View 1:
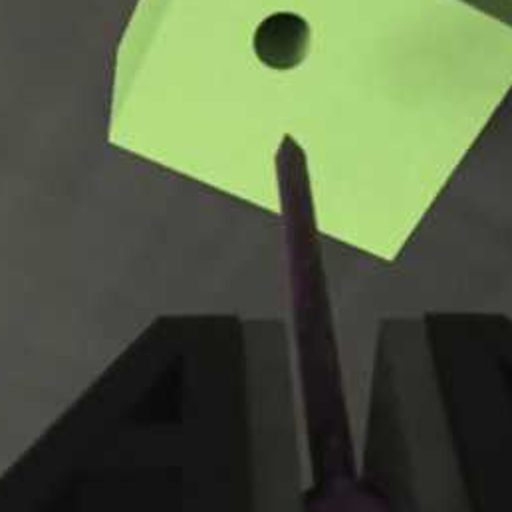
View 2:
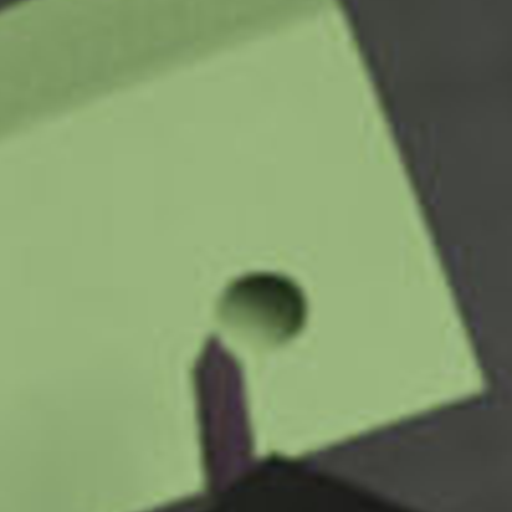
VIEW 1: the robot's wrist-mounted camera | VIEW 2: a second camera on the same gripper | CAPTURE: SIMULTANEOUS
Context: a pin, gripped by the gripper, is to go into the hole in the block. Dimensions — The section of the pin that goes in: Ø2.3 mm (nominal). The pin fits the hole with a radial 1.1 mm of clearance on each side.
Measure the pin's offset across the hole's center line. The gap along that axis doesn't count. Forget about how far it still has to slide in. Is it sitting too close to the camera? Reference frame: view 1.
No
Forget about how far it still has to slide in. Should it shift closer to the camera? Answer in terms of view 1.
Yes
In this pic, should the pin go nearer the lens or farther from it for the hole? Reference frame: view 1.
Nearer
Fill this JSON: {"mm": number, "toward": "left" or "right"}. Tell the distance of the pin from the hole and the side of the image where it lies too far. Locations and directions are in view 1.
{"mm": 0.7, "toward": "left"}
